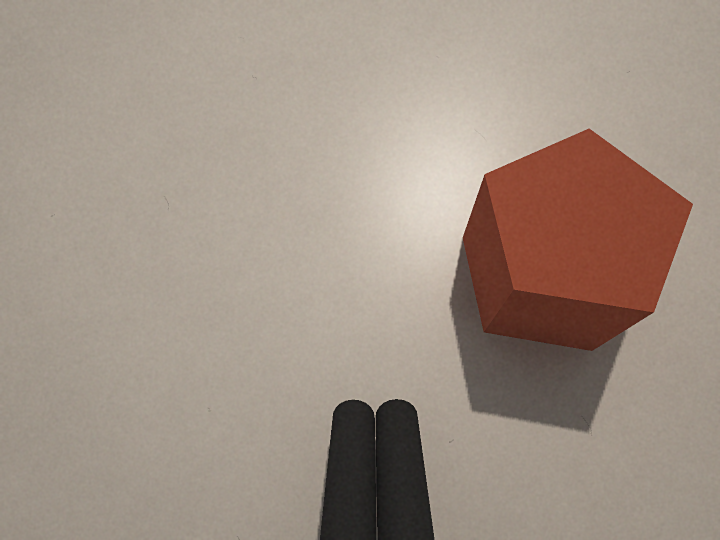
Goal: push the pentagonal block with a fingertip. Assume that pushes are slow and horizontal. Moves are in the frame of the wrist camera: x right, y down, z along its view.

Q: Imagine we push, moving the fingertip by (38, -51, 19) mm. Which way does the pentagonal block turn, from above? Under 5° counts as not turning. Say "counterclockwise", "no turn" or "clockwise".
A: clockwise

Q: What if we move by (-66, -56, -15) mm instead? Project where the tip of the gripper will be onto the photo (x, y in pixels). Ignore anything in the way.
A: (131, 229)

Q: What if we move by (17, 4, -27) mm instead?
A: (446, 466)

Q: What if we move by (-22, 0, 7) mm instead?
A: (304, 413)

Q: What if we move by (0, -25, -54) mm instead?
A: (382, 370)

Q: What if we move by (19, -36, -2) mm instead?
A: (438, 298)
